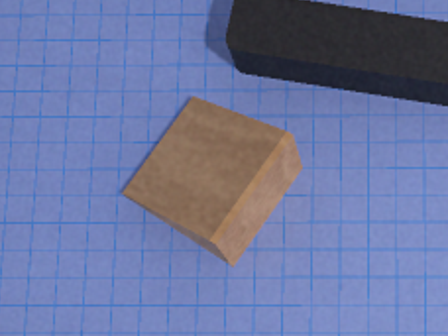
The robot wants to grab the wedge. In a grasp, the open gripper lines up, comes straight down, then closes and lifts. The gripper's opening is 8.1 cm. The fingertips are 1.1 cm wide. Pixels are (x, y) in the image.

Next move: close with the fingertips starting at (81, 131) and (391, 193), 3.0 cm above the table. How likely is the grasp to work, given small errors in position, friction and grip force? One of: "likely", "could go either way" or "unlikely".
unlikely
